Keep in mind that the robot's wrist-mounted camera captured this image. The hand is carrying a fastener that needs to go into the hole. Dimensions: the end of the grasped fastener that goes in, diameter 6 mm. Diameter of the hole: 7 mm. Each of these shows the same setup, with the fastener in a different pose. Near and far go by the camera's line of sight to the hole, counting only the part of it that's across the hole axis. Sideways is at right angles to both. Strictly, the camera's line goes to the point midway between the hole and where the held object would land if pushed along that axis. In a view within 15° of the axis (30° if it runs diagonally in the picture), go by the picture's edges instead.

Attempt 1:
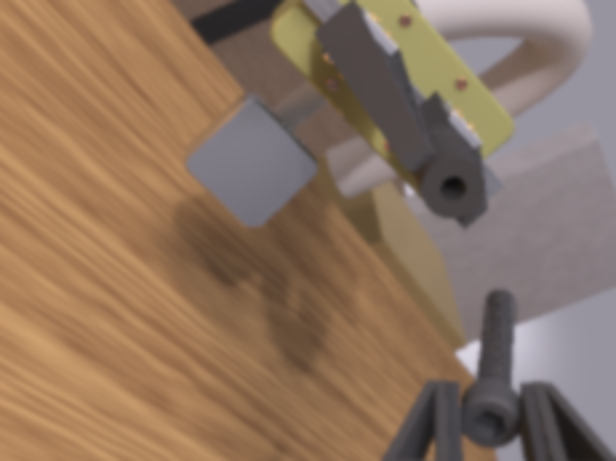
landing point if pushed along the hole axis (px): (443, 180)

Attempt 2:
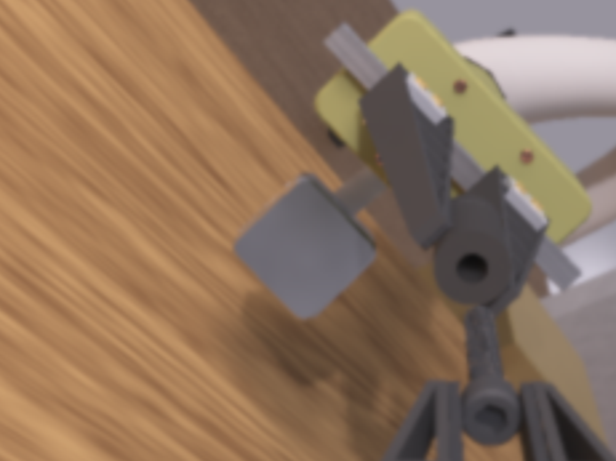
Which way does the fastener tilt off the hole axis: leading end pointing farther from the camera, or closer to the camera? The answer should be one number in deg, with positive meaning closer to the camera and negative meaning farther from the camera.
0
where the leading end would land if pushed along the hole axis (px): (473, 275)

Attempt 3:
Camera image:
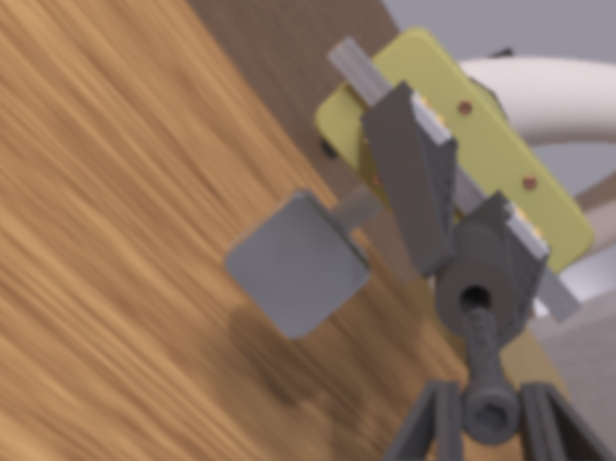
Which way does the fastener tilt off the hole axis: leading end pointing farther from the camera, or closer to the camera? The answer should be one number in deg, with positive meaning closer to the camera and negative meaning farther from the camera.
0
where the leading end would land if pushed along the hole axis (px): (475, 295)
